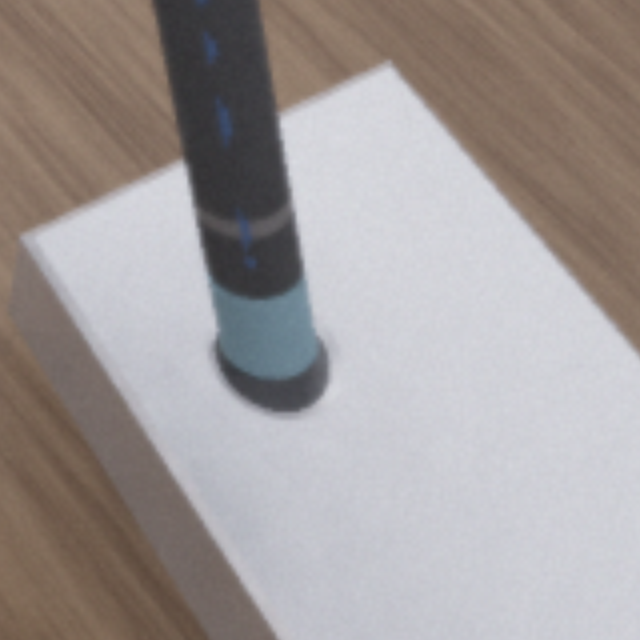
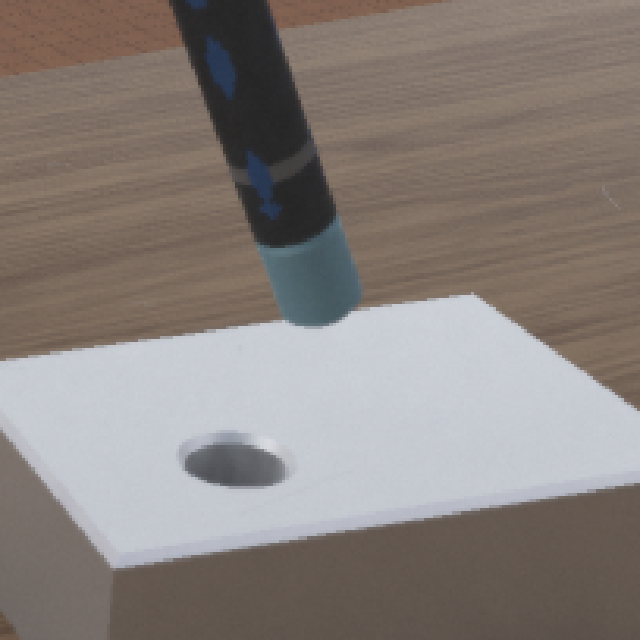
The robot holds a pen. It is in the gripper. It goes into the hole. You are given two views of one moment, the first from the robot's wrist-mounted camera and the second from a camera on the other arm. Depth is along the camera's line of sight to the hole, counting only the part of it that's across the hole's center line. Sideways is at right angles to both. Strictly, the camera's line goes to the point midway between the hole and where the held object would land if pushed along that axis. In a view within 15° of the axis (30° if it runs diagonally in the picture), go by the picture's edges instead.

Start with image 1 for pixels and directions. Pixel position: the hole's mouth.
(273, 353)
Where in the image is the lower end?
(269, 349)
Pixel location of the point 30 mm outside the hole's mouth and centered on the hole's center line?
(329, 233)
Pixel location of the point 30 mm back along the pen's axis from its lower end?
(222, 94)
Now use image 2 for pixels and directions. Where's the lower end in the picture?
(324, 308)
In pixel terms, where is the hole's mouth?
(236, 459)
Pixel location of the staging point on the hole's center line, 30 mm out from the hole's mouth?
(265, 192)
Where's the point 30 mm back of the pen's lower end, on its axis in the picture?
(235, 50)
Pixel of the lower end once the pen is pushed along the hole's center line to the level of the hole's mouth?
(301, 485)
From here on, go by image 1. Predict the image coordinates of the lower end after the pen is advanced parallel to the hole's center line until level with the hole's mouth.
(236, 421)
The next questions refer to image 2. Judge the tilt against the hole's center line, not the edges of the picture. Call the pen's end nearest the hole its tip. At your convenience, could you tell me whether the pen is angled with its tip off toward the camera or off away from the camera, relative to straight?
Away
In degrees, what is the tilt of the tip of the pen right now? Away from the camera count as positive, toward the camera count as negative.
+13°
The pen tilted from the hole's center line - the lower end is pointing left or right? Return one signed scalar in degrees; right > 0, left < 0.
21
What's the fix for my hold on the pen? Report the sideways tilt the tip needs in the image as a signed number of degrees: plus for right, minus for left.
-21°
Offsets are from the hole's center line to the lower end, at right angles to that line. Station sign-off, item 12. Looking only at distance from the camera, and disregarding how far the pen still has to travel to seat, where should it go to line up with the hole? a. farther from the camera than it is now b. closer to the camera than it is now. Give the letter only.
a
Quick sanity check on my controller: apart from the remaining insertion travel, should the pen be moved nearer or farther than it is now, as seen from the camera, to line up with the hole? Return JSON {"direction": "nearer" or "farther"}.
{"direction": "farther"}
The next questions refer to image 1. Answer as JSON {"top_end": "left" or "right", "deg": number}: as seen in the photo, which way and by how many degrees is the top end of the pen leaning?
{"top_end": "left", "deg": 21}
